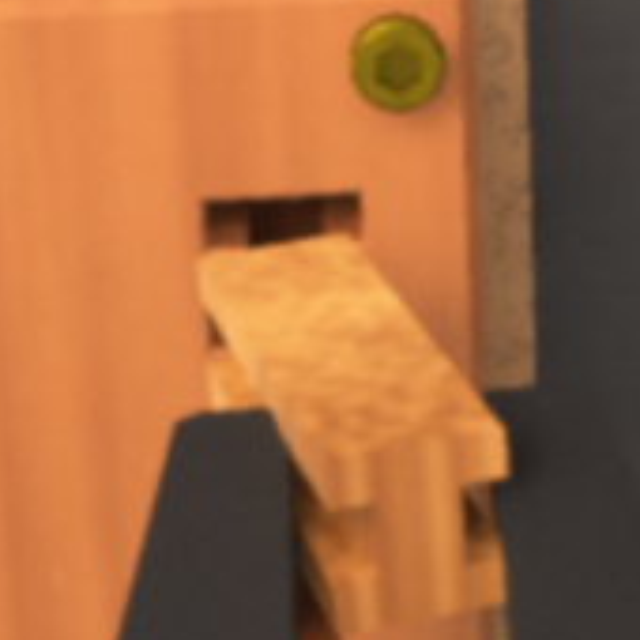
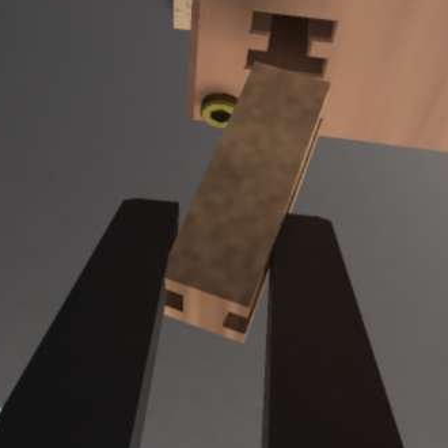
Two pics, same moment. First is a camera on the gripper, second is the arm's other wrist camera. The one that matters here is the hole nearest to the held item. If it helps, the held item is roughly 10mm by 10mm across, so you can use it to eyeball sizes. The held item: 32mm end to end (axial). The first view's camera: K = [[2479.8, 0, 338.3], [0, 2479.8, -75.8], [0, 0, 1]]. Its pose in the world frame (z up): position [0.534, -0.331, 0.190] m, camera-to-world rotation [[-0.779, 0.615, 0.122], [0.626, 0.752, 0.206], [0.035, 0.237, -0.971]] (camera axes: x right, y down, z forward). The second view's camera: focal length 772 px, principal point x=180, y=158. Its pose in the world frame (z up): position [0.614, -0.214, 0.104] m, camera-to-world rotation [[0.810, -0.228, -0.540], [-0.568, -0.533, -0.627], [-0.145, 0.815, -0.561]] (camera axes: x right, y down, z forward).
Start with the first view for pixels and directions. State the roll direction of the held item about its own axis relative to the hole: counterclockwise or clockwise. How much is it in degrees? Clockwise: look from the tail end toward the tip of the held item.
Counterclockwise, 1.8°

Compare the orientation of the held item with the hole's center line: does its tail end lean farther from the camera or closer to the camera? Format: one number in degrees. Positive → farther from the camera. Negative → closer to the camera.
-0.9

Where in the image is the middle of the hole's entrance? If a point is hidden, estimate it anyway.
x=287, y=273

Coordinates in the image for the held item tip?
x=278, y=317

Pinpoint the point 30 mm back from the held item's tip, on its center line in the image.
x=410, y=516

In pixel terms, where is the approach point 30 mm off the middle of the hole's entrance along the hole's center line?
x=295, y=470

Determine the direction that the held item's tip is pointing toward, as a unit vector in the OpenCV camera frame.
[-0.26, -0.21, 0.94]

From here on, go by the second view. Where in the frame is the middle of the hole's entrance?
x=288, y=45

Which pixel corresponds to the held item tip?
x=288, y=96

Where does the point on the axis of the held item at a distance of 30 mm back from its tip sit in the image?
x=209, y=294

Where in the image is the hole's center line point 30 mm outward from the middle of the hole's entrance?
x=271, y=237

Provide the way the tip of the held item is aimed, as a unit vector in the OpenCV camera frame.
[0.36, -0.77, 0.52]

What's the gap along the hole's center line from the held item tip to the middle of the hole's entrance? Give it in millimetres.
8.6 mm

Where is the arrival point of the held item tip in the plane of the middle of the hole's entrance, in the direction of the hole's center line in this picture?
x=292, y=48

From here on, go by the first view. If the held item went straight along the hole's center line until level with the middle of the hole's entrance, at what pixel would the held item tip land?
x=277, y=268
